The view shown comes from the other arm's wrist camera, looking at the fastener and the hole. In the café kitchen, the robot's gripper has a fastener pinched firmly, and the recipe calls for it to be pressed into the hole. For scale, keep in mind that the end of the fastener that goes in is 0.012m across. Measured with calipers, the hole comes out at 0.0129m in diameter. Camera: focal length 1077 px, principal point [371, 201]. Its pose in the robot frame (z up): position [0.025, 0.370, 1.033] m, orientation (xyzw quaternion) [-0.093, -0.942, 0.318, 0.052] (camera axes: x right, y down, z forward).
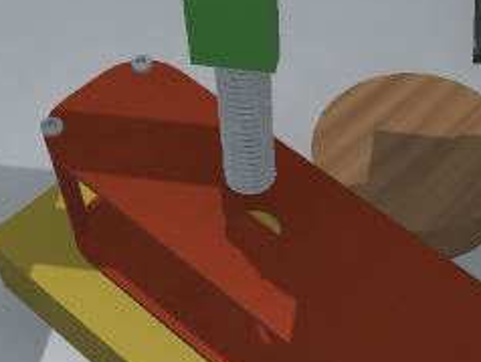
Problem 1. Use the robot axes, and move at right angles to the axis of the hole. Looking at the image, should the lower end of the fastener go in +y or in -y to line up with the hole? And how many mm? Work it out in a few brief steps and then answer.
Move right ≈ -0.4 mm, along [-1.00, 0.08, 0.00]
Move away from the camera ≈ -11.4 mm, along [-0.08, -1.00, 0.00]
y: -0.4 × 0.08 + -11.4 × -1.0 = 11.4 mm
Final answer: +y, 11.4 mm
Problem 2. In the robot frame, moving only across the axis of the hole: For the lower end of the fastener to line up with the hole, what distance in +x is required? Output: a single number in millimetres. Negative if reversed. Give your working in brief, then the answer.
Move right ≈ -0.4 mm, along [-1.00, 0.08, 0.00]
Move away from the camera ≈ -11.4 mm, along [-0.08, -1.00, 0.00]
x: -0.4 × -1.0 + -11.4 × -0.08 = 1.3 mm
Final answer: +1.3
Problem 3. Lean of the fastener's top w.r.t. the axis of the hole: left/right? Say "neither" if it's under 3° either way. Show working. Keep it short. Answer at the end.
Lower end at [250, 176]
30 mm back along its center line: [243, 81]
If it were straight, that would be at [242, 86]
The difference has a component of 1.1 px right
At about 4.78 px/mm, that's 1.1 / 4.78 = 0.2 mm
Its top leans asin(0.2 / 30) = 0° that way
Final answer: neither
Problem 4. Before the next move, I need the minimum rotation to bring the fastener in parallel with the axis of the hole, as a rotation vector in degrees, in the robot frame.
[-3, 1, 0]
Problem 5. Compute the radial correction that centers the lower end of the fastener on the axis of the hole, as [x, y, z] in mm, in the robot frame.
[1.3, 11.4, 0.0]
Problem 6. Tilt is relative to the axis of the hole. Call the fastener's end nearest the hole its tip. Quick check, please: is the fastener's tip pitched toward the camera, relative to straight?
Yes
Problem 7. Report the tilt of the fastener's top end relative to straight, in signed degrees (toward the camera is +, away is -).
-3°
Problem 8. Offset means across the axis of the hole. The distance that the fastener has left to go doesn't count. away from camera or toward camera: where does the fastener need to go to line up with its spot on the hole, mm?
toward camera, 11.4 mm
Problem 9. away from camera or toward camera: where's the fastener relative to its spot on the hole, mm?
away from camera, 11.4 mm
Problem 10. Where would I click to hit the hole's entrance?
[252, 227]
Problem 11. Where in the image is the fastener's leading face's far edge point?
[248, 158]
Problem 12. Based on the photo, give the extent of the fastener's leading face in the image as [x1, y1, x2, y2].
[225, 158, 274, 195]
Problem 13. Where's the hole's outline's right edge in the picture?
[280, 225]
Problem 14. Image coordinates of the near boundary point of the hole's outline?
[254, 250]
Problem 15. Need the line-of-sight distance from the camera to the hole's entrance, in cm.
24.8 cm
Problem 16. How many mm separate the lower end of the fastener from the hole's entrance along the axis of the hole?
4.7 mm
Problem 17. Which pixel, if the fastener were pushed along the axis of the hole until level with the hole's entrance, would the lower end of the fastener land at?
[251, 188]
